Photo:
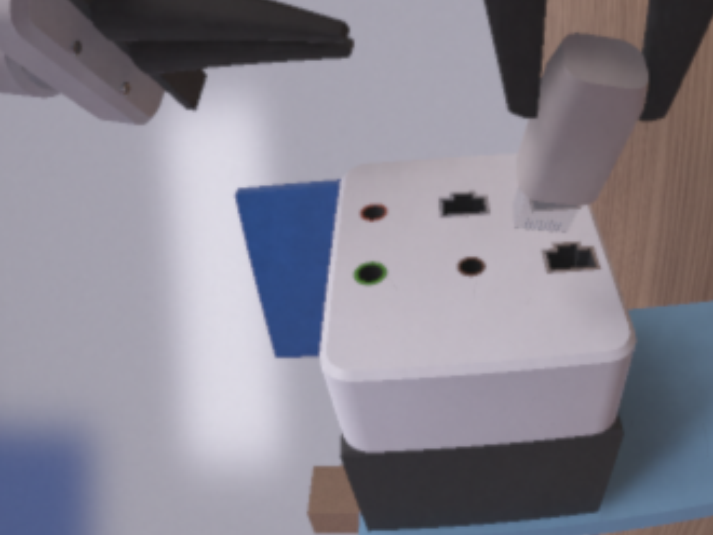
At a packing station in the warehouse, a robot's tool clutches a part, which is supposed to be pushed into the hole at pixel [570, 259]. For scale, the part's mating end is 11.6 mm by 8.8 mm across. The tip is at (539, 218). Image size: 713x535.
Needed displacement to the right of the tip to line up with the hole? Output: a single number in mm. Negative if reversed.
8.1
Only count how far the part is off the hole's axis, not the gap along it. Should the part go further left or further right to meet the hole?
right
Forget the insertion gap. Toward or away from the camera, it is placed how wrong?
Too much toward the camera
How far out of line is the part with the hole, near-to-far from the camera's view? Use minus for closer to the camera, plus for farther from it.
-17.9 mm
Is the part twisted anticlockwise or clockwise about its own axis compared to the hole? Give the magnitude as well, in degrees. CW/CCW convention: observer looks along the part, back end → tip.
Clockwise, 4°
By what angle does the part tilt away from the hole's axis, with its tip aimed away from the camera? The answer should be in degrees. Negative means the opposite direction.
16
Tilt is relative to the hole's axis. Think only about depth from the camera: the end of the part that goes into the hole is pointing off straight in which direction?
Away from the camera
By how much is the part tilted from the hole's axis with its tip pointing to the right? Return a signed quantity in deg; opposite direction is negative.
-12
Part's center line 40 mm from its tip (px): (594, 87)
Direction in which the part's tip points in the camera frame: [-0.13, 0.51, 0.85]
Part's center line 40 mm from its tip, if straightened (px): (548, 44)
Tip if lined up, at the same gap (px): (579, 173)
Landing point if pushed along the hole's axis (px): (534, 306)
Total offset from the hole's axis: 19.7 mm
